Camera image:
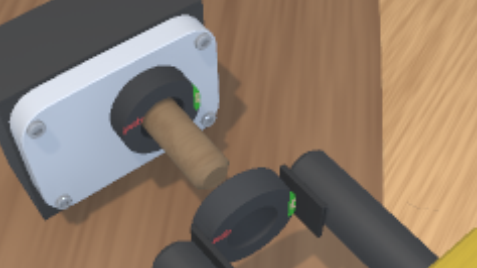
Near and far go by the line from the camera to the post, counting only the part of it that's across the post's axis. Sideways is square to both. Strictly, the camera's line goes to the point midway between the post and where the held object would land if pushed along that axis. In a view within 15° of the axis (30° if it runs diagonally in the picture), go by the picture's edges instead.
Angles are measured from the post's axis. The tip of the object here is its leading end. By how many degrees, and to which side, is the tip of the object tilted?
3° to the right

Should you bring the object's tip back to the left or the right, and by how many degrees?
The left, 3°

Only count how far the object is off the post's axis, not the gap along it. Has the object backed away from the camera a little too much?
No

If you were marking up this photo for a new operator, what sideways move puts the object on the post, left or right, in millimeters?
Right, 0.9 mm

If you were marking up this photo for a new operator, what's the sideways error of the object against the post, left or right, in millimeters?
Left, 0.9 mm

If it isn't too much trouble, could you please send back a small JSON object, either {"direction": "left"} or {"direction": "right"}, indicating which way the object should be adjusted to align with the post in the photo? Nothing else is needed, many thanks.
{"direction": "right"}
